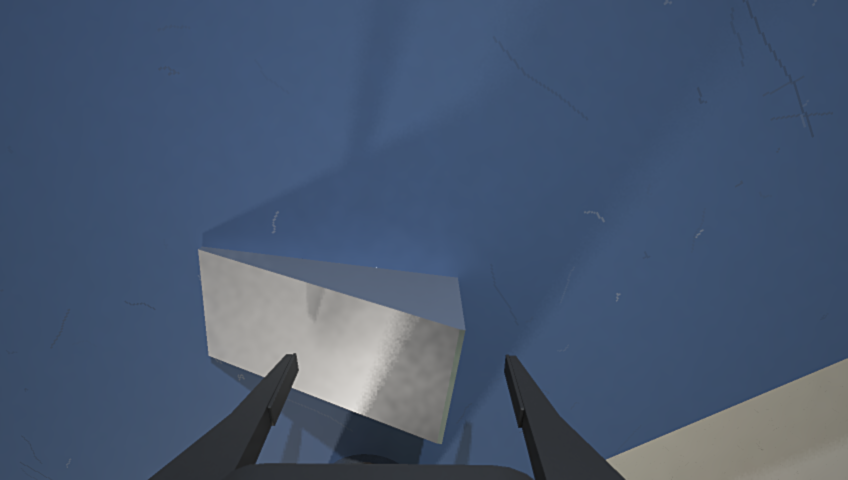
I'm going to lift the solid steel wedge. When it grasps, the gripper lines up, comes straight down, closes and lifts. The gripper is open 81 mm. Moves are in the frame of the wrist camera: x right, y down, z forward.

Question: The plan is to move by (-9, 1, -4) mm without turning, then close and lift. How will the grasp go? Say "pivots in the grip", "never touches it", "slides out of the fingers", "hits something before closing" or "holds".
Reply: slides out of the fingers

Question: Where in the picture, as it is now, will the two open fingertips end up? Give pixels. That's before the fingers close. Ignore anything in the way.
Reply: (272, 366) and (484, 368)

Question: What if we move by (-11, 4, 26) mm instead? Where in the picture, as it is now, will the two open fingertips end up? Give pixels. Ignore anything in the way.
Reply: (292, 353) and (469, 355)
